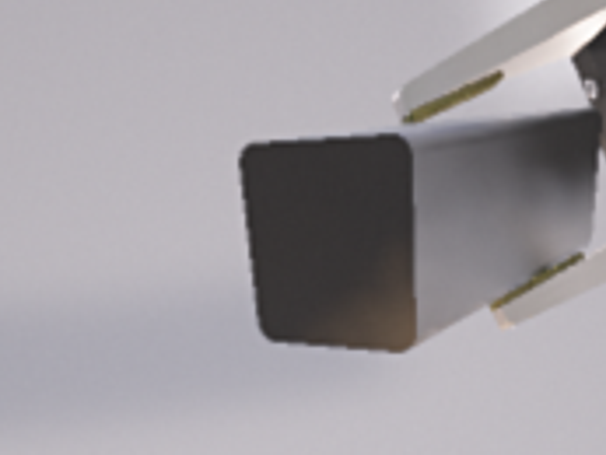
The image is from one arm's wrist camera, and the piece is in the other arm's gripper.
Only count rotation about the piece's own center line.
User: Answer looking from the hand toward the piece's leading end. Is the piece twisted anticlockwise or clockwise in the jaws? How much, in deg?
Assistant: anticlockwise, 29.3°
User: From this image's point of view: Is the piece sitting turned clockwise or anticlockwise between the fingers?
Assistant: clockwise
